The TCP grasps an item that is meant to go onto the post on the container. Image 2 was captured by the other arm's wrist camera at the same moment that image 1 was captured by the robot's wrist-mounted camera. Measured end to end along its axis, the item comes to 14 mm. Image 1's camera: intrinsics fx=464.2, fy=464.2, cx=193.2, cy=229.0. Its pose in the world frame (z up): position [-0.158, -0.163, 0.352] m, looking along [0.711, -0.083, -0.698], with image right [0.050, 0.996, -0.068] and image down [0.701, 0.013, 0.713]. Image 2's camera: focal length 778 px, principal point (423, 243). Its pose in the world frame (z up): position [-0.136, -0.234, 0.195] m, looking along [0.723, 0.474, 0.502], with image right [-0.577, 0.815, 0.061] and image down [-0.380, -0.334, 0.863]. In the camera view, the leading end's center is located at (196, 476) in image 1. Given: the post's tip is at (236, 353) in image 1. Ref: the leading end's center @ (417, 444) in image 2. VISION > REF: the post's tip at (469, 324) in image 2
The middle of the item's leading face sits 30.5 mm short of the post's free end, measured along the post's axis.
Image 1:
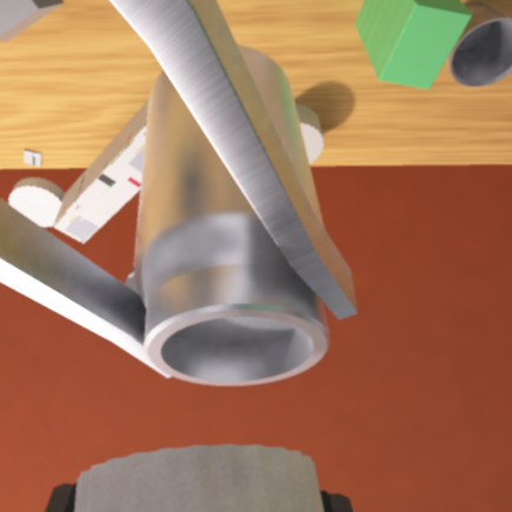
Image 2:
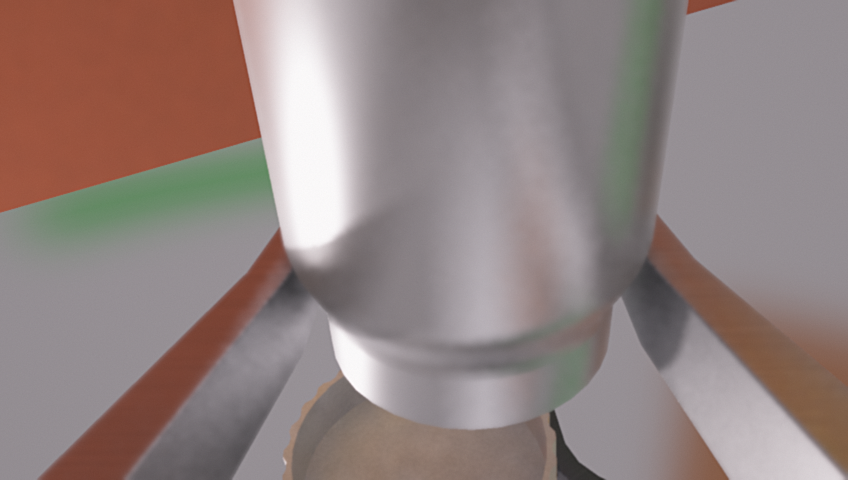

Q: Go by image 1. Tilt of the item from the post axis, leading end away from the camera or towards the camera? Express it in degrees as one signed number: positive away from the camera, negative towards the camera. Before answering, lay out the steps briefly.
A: If it were straight, the item would be seen about 79° from end-on
It's seen about 79° from end-on
Its tail end leans 79 - 79 = 0°
Answer: 0
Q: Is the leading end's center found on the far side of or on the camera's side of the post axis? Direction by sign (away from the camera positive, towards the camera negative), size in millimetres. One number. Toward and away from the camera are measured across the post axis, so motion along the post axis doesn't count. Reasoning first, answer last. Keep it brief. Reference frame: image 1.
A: Image 1: leading end at (196, 476), post at (236, 353)
Image 2: leading end at (417, 444), post at (469, 324)
Let g be the gap along the axis, d the offset away from image 1's camera, and s the offset to the right in image 1
s ≈ -11.8 mm
In image 1 it looks 29.2 mm out along the axis: 0.91 g + 0.41 d + 0.02 s = 29.2
In image 2 it looks 25.1 mm out along the axis: 0.73 g - 0.54 d - 0.41 s = 25.1
Solving: g = 30.6 mm, d = 3.9 mm
Answer: 3.9
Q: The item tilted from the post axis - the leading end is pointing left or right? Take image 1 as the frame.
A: left
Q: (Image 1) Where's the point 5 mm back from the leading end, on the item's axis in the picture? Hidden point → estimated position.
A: (198, 498)
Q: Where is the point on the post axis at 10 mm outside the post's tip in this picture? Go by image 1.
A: (238, 388)
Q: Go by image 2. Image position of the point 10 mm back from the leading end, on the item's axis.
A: (422, 471)
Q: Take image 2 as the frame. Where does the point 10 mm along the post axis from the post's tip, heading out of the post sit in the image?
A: (470, 361)
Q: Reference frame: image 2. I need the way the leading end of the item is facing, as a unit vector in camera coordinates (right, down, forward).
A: [-0.10, -0.77, -0.63]
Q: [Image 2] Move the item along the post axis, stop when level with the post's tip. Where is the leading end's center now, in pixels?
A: (407, 341)
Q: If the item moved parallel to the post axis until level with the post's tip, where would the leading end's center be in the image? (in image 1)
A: (195, 360)
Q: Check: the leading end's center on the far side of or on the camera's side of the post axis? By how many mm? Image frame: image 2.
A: camera's side, 3.4 mm
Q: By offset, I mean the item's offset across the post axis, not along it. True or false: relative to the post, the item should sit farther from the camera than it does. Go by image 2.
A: True
